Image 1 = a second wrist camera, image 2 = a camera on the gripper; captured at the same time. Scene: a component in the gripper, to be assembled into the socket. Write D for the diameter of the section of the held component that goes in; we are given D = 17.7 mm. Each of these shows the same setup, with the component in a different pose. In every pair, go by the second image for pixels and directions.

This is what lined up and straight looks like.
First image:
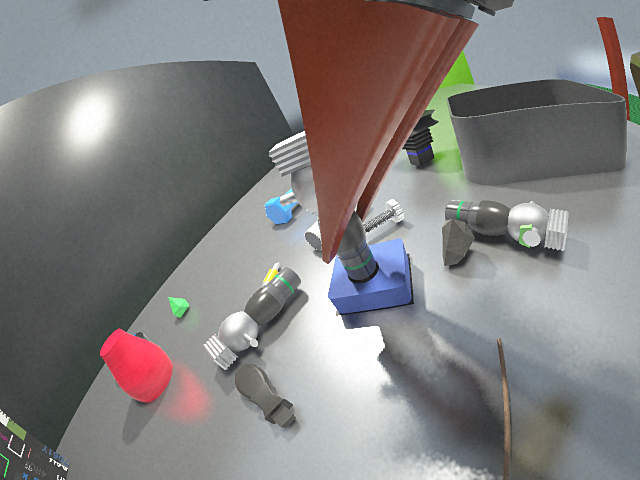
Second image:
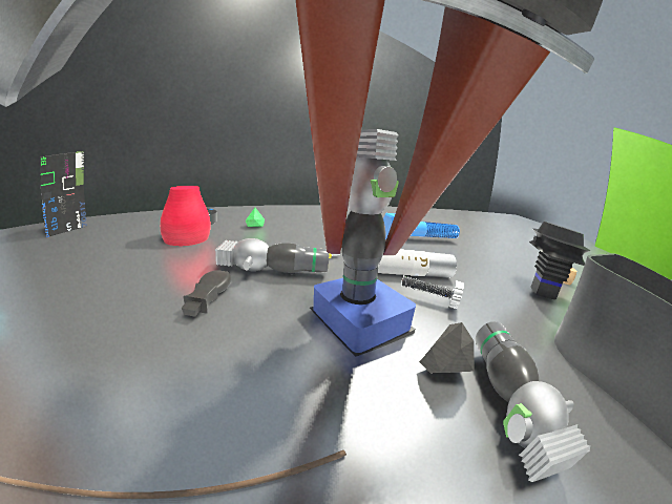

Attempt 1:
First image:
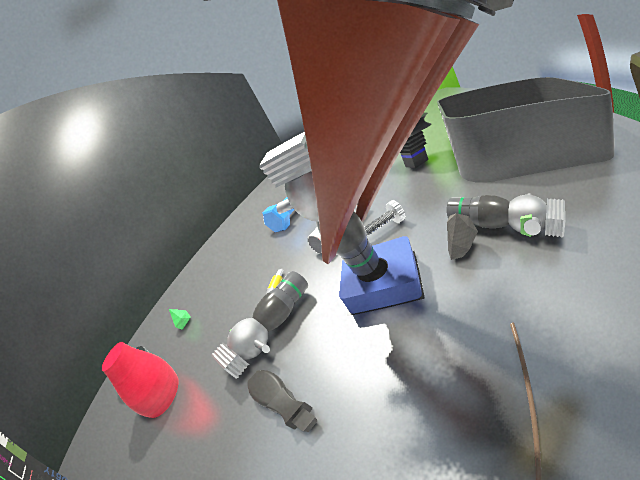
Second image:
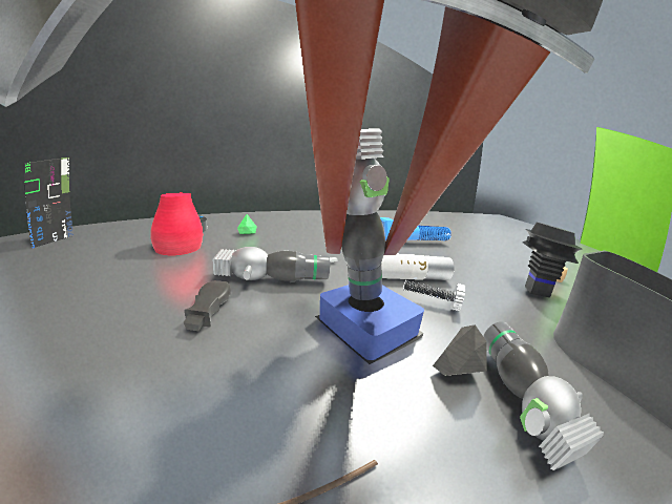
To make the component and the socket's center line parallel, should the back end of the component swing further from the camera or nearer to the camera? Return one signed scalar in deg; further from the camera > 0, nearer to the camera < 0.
3
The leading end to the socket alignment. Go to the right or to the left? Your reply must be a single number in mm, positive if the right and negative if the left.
0.9
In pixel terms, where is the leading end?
(365, 291)
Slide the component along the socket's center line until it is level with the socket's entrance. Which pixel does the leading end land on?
(365, 298)
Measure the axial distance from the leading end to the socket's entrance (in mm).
4.2

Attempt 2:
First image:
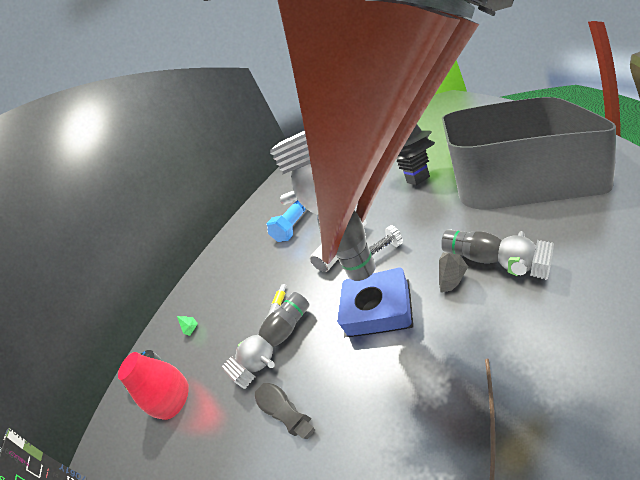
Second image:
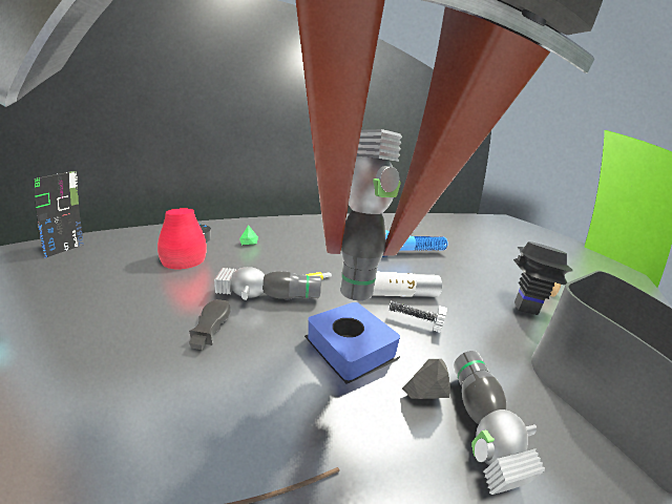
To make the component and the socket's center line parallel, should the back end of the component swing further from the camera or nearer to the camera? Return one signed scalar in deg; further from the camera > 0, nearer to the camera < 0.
-2
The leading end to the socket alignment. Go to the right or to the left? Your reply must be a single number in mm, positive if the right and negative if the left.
-2.7
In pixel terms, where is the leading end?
(356, 292)
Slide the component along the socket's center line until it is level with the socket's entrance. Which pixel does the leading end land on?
(352, 331)
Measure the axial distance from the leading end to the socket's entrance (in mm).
26.6

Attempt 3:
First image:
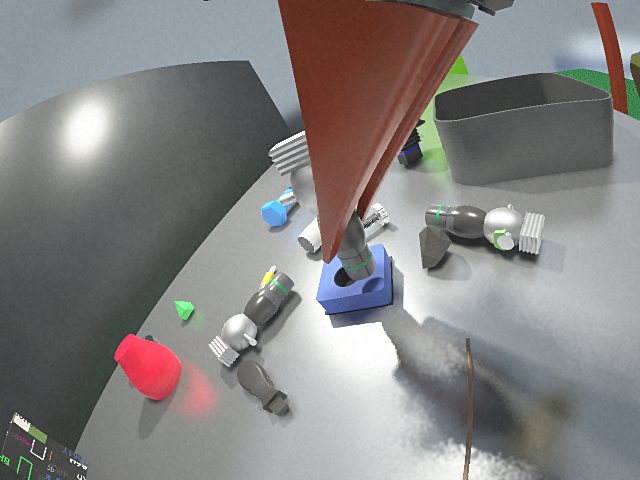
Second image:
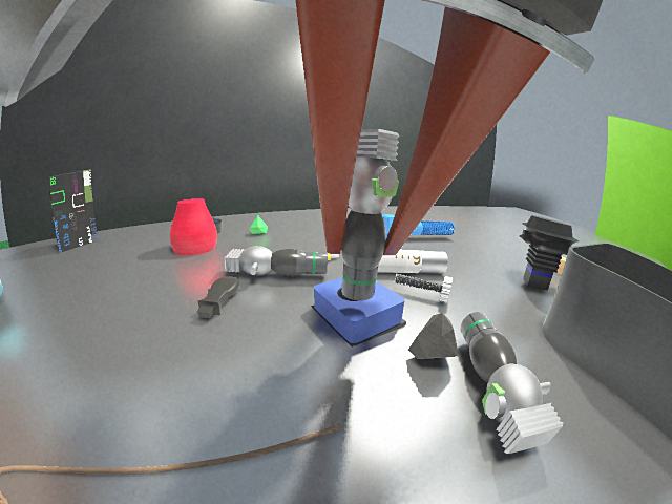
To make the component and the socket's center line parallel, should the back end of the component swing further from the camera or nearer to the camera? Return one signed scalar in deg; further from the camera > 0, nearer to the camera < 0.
-1
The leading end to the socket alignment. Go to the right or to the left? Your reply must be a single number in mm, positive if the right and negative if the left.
-2.7
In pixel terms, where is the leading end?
(357, 292)
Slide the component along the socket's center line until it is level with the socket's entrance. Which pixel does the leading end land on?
(357, 307)
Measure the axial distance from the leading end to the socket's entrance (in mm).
9.6

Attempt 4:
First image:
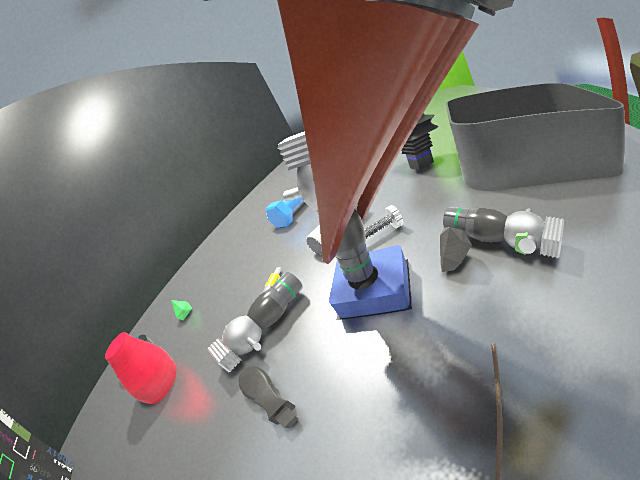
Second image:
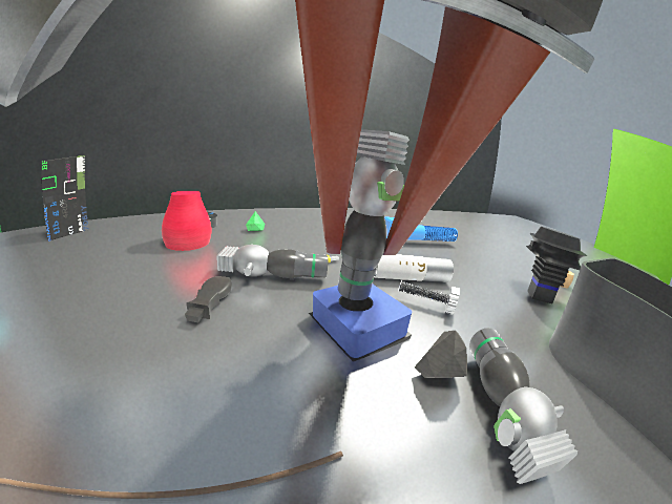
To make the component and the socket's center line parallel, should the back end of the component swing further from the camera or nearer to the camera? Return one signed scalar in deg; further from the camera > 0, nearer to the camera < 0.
1
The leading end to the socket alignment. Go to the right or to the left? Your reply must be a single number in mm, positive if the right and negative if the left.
1.8
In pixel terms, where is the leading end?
(353, 291)
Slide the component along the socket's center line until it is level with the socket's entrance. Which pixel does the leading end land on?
(352, 303)
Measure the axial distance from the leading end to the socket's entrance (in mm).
7.3

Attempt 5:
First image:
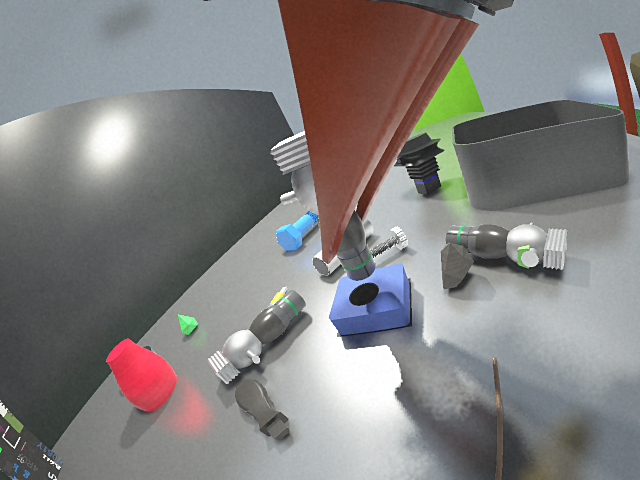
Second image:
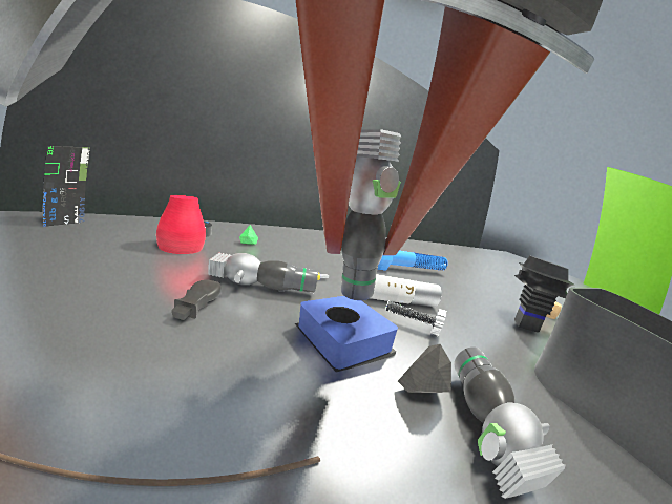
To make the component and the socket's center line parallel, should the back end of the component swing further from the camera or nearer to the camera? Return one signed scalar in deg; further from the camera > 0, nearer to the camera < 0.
6
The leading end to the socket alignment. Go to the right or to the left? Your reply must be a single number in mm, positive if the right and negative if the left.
-5.5
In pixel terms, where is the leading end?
(357, 292)
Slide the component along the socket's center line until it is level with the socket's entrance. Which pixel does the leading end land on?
(352, 316)
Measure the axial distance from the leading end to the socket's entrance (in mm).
15.0
